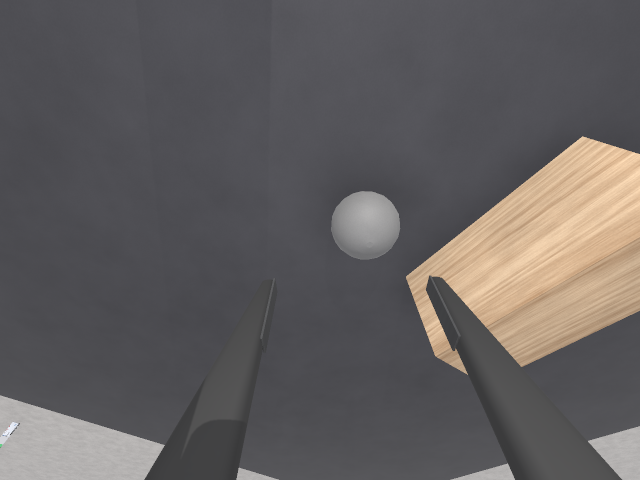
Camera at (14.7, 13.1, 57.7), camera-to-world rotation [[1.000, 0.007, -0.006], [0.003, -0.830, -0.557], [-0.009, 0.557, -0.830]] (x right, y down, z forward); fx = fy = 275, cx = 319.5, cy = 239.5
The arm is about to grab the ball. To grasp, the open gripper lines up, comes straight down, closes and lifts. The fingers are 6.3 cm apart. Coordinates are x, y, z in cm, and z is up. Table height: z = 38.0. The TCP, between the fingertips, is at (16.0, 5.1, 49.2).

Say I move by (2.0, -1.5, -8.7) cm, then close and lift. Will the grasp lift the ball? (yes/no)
yes

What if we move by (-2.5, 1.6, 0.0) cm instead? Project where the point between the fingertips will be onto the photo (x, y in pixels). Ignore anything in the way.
(290, 252)

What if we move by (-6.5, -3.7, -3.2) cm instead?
(233, 292)
